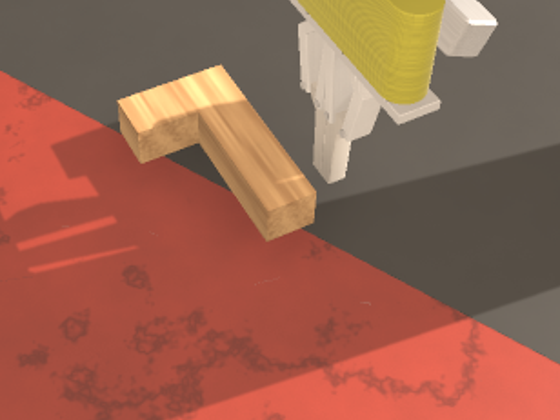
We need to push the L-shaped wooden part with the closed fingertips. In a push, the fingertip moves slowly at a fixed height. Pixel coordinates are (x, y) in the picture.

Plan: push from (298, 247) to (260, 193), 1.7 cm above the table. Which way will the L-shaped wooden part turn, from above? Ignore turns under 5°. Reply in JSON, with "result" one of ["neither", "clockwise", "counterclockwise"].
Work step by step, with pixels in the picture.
In the picture, it goes mostly up.
The center of mass is at (221, 142). Projected to the push's height, it's at (221, 136).
The push's line passes through the center of mass.
Pushing up, through the center of mass, slides it with almost no turn.
Answer: {"result": "neither"}
